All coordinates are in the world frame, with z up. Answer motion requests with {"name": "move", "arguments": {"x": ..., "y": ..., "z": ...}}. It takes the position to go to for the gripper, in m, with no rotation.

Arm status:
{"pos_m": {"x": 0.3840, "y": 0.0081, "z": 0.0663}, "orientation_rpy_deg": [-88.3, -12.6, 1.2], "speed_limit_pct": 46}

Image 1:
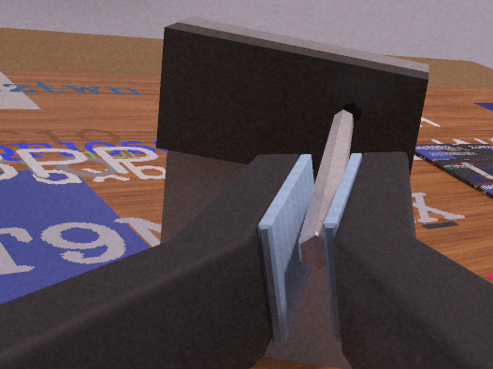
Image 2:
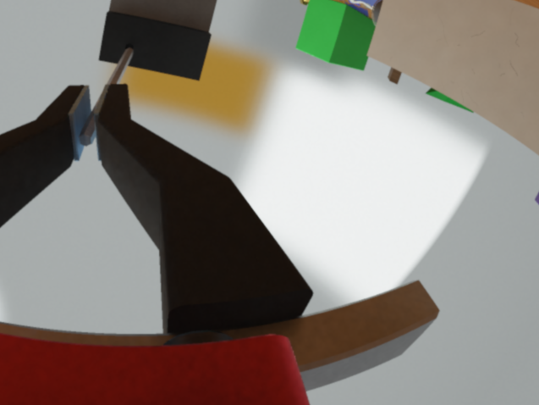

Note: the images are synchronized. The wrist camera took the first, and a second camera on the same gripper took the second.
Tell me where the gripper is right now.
{"x": 0.3840, "y": 0.0081, "z": 0.0663}
